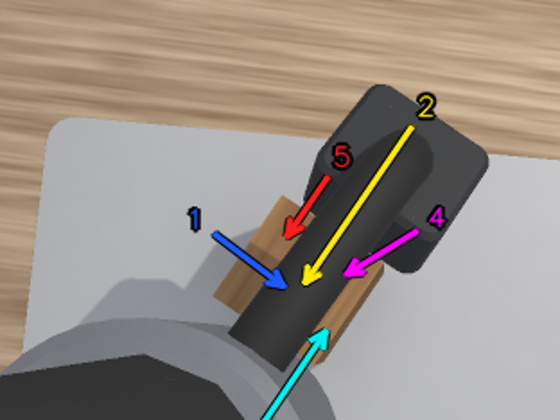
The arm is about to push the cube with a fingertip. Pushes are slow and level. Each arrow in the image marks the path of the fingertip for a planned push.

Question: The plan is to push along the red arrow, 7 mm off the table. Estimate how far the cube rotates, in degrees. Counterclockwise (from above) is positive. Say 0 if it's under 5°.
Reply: 16
